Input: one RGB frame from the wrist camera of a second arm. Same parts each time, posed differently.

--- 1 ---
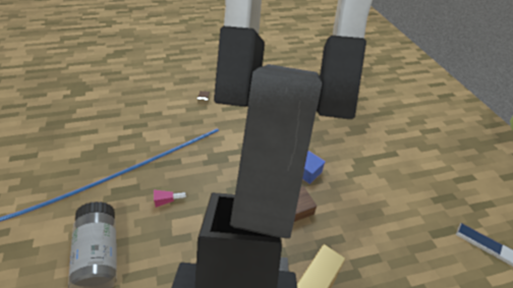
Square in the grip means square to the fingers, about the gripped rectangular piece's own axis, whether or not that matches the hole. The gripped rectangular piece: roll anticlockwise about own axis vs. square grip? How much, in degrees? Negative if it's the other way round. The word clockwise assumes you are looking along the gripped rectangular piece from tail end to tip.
0
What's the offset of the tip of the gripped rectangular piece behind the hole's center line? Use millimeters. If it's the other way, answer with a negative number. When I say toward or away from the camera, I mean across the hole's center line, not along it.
-1
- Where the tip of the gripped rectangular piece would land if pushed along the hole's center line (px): (264, 218)
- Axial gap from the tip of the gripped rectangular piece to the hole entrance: 1 mm

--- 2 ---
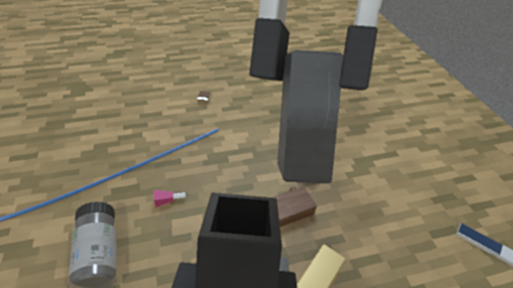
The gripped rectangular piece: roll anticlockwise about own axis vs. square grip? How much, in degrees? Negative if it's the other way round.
15
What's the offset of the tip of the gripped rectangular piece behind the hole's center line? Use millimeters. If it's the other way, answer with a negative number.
20
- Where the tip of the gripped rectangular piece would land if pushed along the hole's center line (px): (300, 187)
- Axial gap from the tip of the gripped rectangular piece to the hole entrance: 4 mm

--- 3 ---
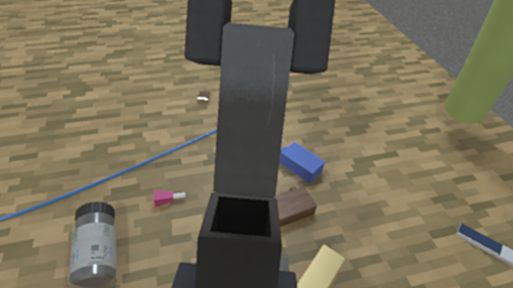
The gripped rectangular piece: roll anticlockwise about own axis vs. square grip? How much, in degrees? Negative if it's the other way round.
0
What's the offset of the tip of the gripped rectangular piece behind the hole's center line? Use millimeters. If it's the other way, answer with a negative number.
0
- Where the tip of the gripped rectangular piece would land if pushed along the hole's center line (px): (242, 214)
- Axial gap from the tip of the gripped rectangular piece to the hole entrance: 8 mm
